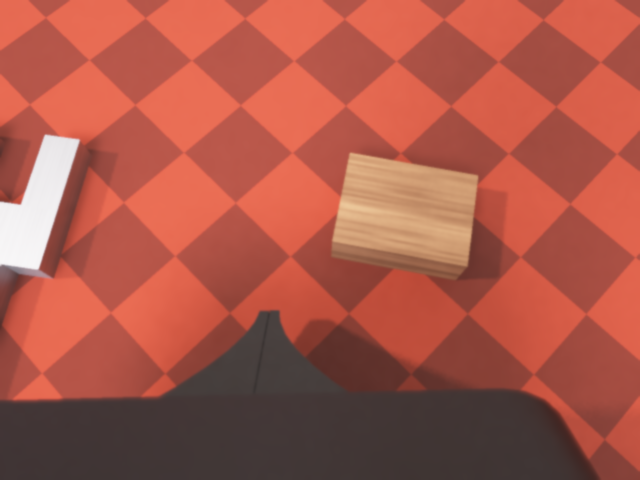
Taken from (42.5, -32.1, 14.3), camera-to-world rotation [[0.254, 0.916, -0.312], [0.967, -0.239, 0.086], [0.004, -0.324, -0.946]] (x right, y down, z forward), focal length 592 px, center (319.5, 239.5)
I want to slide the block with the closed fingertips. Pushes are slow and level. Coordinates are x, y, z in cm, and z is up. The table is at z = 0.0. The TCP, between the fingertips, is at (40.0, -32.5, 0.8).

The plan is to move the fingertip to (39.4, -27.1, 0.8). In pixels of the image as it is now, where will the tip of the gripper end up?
(485, 253)

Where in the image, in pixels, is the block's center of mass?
(403, 217)

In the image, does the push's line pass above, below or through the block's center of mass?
Below it

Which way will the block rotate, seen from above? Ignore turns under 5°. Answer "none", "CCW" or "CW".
CCW
